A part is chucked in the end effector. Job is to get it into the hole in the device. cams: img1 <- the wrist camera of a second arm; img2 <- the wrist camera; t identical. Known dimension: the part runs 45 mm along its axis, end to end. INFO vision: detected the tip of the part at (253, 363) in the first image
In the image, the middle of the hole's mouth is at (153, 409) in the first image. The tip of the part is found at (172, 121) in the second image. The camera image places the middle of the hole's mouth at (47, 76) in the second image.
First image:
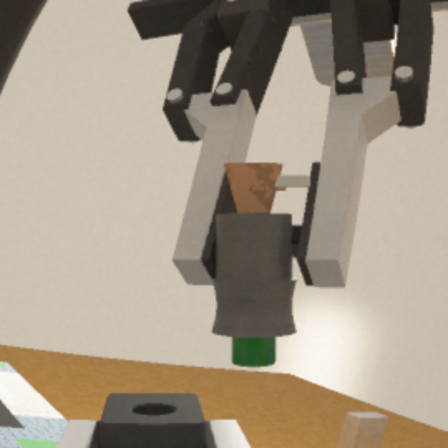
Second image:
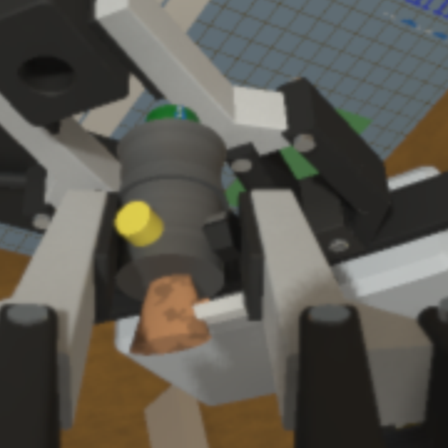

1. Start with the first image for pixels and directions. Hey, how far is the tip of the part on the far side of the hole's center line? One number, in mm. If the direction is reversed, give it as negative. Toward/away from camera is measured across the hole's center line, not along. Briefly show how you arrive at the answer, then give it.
The first image: tip at (253, 363), hole at (153, 409)
The second image: tip at (172, 121), hole at (47, 76)
Let g be the gap along the axis, d the offset away from the first image's camera, and s the offset to the right in the first image
s ≈ 23.1 mm
In the first image it looks 10.0 mm out along the axis: 0.97 g + 0.26 d - 0.02 s = 10.0
In the second image it looks 5.1 mm out along the axis: 0.75 g - 0.55 d - 0.37 s = 5.1
Solving: g = 12.8 mm, d = -7.4 mm
=> -7.4
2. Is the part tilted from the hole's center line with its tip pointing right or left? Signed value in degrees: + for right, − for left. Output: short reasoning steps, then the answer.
Tip at (253, 363)
30 mm back along its center line: (254, 229)
If it were straight, that would be at (254, 229)
The difference has a component of 0.0 px left
At about 4.46 px/mm, that's 0.0 / 4.46 = 0.0 mm
Its back end leans asin(0.0 / 30) = 0° that way
=> 0
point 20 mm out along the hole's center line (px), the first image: (153, 327)
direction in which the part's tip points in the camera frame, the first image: [0.00, 1.00, -0.05]
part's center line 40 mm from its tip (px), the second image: (169, 317)
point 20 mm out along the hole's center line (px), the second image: (36, 157)
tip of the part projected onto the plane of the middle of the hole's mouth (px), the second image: (172, 69)
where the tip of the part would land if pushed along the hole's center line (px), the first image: (252, 417)
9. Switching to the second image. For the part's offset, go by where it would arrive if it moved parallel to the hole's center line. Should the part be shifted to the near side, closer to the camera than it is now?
No
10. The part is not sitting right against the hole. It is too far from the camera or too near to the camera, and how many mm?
Too near to the camera, by 4.7 mm.
